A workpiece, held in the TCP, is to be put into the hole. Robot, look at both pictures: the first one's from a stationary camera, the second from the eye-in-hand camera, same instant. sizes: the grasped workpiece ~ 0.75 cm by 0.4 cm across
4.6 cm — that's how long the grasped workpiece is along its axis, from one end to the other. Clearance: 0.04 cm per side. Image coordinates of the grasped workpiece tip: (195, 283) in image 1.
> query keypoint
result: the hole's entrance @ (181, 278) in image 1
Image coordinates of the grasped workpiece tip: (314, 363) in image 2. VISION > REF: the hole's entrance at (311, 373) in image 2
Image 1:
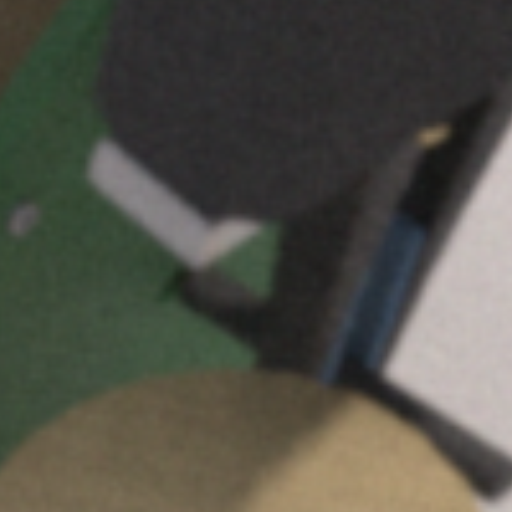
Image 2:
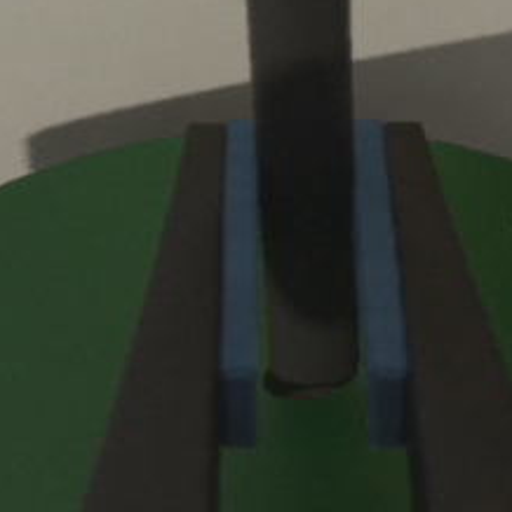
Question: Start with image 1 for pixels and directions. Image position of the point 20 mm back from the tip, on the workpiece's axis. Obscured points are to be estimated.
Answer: (327, 369)
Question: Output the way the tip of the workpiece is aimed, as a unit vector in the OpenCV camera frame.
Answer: [-0.77, -0.55, 0.34]
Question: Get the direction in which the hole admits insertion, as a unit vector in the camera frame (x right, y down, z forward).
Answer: [-0.74, -0.60, 0.30]
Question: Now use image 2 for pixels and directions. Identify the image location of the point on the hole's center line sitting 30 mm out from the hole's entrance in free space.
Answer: (307, 84)
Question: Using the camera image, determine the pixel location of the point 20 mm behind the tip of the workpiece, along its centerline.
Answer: (306, 187)
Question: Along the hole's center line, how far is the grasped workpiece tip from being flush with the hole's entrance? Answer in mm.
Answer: 2.2 mm
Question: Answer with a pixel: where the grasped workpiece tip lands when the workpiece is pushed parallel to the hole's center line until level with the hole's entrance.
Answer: (314, 383)
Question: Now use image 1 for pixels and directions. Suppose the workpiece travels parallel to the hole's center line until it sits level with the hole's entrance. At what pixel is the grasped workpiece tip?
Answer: (181, 273)
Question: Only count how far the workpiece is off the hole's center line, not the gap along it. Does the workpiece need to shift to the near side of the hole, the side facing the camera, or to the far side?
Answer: far
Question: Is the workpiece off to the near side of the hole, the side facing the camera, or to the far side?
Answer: near
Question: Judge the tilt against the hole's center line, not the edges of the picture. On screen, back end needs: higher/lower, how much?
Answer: Lower, 4°
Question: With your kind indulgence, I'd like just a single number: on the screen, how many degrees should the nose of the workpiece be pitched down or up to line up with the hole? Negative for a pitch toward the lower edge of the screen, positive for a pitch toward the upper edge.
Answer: +4°
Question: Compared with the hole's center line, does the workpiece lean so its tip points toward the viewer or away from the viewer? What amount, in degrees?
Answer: 2° away
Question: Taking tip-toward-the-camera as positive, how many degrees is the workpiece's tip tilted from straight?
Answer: -2 degrees
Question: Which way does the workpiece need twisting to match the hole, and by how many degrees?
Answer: Counterclockwise, 17°
